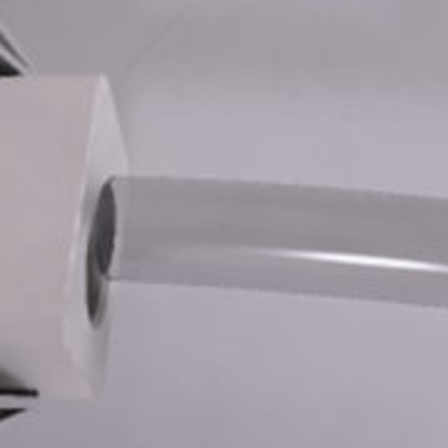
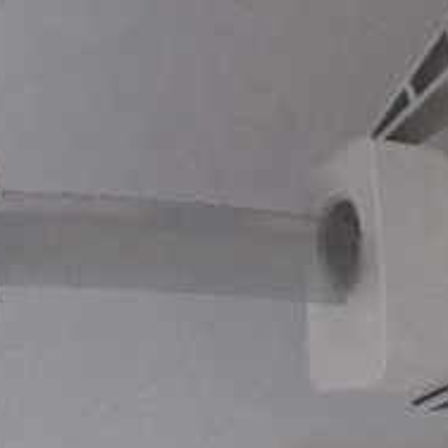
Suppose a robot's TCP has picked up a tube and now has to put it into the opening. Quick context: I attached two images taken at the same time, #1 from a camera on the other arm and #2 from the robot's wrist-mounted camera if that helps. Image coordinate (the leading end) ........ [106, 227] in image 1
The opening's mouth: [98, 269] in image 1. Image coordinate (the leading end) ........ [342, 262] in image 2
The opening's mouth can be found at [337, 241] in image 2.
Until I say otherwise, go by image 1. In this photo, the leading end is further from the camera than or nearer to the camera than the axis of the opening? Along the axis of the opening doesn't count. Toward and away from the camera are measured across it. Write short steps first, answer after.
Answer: Image 1: leading end at [106, 227], opening at [98, 269]
Image 2: leading end at [342, 262], opening at [337, 241]
Let g be the gap along the axis, d the offset away from image 1's camera, and s the offset downward in image 1
s ≈ -6.3 mm
In image 1 it looks 0.9 mm out along the axis: 0.98 g + 0.2 d + 0.01 s = 0.9
In image 2 it looks 3.8 mm across the axis (down is positive): 0.69 d - 0.73 s = 3.8
Solving: g = 1.2 mm, d = -1.2 mm
So: Nearer

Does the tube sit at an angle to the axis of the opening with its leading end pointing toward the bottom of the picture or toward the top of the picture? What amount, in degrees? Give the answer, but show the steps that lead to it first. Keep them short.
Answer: Leading end at [106, 227]
30 mm back along its center line: [308, 240]
If it were straight, that would be at [308, 238]
The difference has a component of 1.9 px toward the bottom of the picture
At about 6.81 px/mm, that's 1.9 / 6.81 = 0.3 mm
Its tail end leans asin(0.3 / 30) = 1° that way, so its leading end points toward the top of the picture
So: 1° up

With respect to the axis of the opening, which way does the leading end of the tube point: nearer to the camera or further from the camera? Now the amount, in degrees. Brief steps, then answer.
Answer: If it were straight, the tube would be seen about 79° from end-on
It's seen about 78° from end-on
Its tail end leans 79 - 78 = 1° nearer to the camera, so its leading end points further from the camera
So: 1° further
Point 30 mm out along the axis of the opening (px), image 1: [297, 280]
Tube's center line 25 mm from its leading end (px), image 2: [216, 250]
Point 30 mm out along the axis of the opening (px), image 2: [187, 229]
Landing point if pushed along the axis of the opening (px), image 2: [348, 263]
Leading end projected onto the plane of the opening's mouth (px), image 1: [98, 227]

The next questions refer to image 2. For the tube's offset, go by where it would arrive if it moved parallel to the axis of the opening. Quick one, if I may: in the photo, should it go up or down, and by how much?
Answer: Up, 3.9 mm
